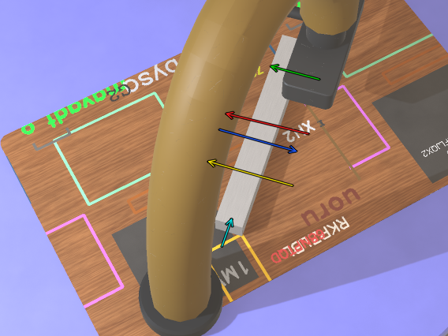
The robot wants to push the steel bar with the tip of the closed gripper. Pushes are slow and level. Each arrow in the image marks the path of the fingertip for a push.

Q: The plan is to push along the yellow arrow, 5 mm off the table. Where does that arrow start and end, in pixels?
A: From (292, 185) to (208, 161)

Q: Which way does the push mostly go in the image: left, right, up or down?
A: left

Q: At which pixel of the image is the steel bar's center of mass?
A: (263, 130)

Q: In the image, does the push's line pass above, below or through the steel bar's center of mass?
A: Below it

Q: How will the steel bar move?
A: It slides, and turns clockwise by about 30° (seen from above).
